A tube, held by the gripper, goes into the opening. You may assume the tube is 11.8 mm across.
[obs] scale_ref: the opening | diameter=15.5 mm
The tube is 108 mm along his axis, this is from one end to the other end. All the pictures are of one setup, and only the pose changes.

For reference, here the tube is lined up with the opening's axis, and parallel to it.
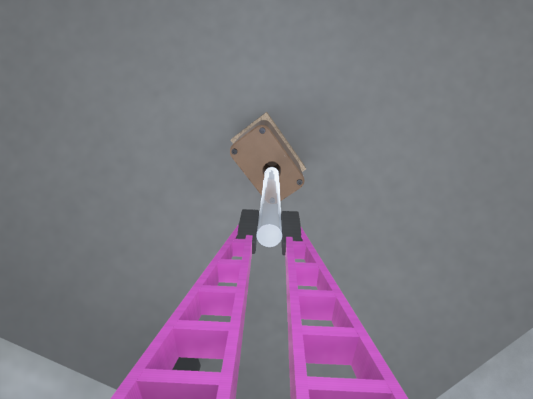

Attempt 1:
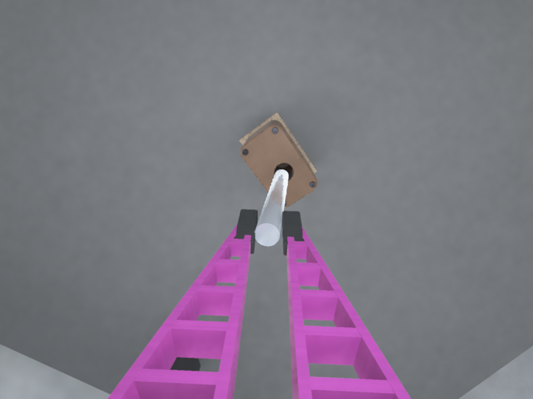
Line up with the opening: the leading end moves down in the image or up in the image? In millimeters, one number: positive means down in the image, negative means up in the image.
-3

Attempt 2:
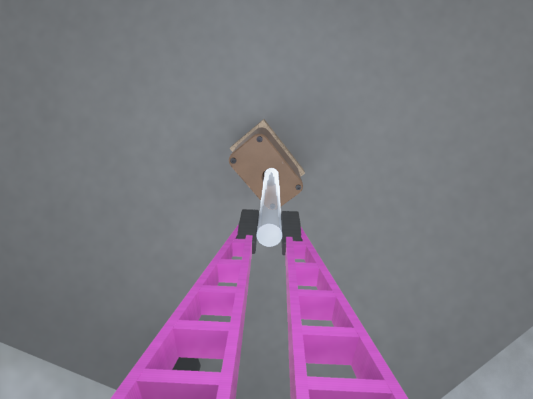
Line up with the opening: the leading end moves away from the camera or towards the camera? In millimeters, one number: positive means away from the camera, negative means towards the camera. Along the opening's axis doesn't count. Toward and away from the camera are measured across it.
6

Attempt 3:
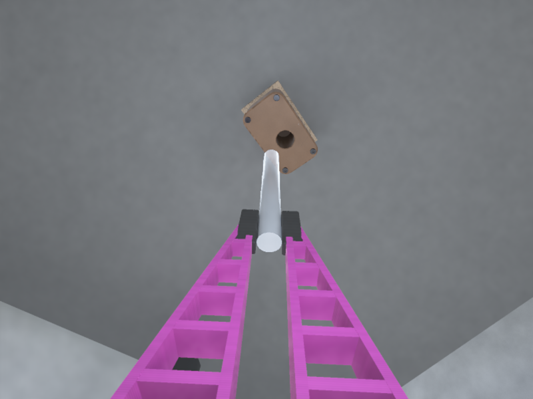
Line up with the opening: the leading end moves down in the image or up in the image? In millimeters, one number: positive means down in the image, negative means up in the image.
-9

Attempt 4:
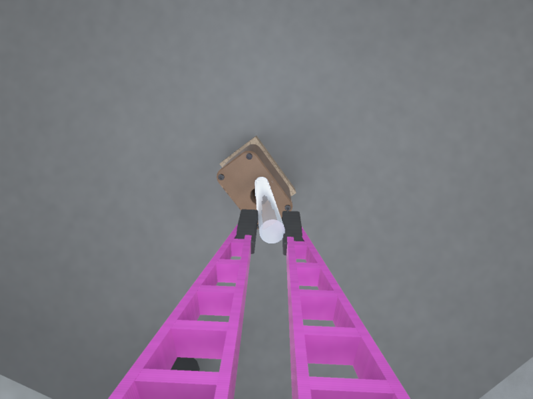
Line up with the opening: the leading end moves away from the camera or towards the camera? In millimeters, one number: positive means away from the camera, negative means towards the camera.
11

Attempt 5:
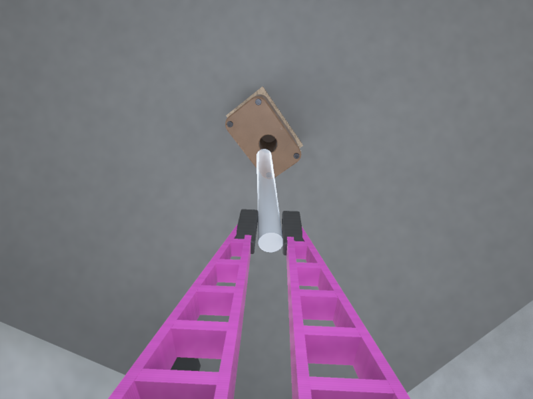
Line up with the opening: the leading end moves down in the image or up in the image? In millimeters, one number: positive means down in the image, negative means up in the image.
-6

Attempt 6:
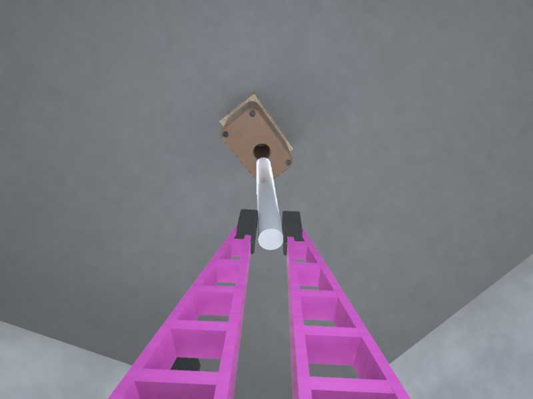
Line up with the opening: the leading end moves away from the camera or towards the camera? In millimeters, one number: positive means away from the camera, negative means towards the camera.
-2

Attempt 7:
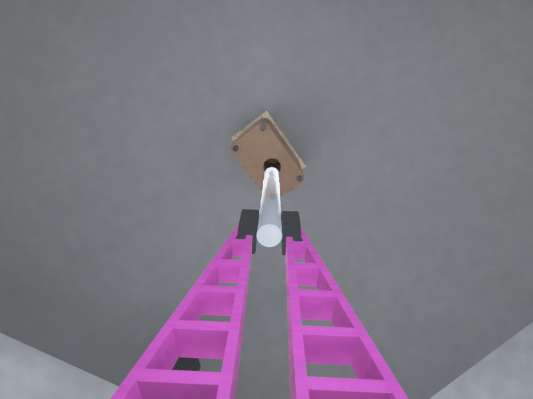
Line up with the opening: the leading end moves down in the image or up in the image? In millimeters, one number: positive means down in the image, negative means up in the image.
-2
